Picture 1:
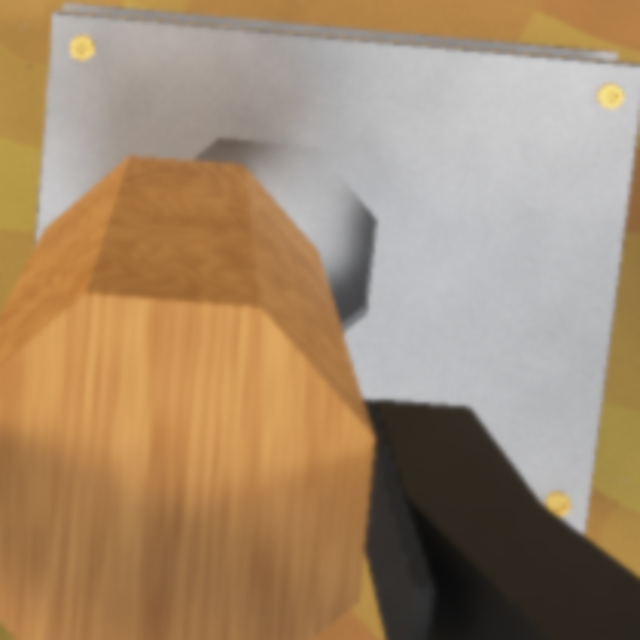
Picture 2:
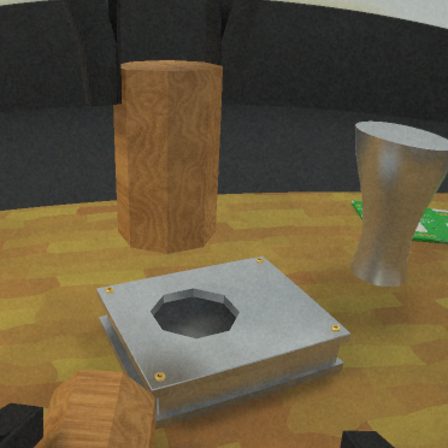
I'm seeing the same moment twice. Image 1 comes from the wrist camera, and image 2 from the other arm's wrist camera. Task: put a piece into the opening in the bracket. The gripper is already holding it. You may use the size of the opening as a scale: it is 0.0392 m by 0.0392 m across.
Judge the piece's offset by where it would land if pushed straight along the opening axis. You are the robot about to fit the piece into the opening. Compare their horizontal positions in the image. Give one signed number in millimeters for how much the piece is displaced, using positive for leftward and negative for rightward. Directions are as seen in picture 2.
+13.3 mm

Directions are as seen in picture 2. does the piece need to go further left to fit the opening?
no

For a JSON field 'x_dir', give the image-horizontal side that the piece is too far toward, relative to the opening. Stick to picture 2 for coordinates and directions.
left

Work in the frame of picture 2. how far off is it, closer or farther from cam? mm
closer, 1.6 mm

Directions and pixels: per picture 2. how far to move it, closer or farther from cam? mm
farther, 1.6 mm
